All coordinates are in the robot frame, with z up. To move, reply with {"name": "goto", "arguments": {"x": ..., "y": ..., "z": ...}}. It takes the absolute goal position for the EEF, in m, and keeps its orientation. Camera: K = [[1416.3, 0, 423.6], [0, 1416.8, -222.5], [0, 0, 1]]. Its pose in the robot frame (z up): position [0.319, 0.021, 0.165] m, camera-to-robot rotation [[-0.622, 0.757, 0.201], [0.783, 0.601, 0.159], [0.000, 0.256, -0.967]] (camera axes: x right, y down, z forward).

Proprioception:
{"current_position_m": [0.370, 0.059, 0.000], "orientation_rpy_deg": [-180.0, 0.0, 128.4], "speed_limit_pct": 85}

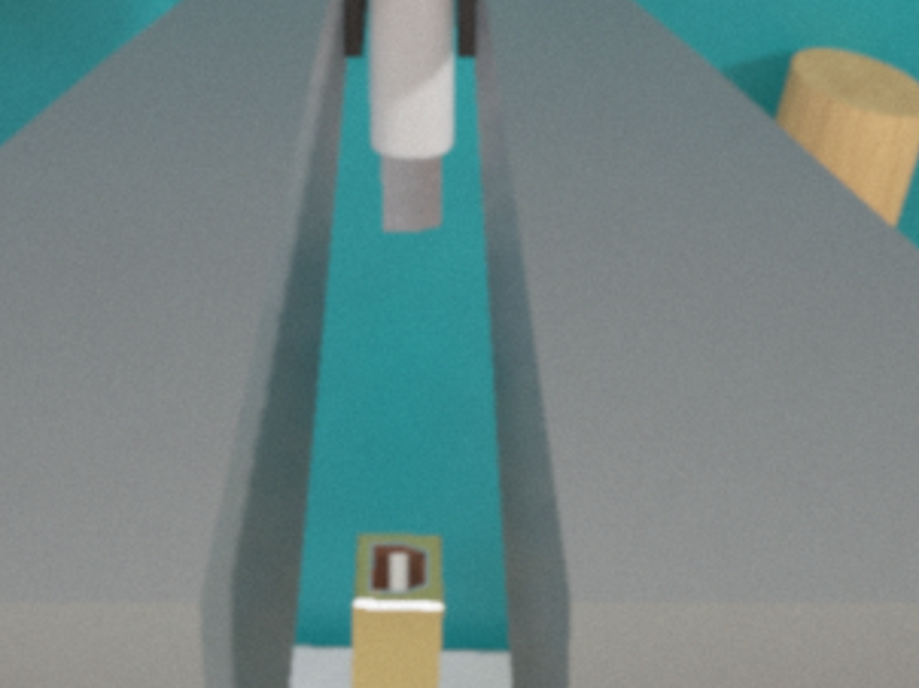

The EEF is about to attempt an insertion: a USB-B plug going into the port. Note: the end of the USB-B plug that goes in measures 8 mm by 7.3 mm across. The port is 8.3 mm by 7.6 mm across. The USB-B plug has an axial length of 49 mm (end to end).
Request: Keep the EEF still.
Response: {"name": "goto", "arguments": {"x": 0.370, "y": 0.059, "z": 0.000}}
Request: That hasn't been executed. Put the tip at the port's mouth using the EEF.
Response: {"name": "goto", "arguments": {"x": 0.418, "y": 0.094, "z": -0.005}}
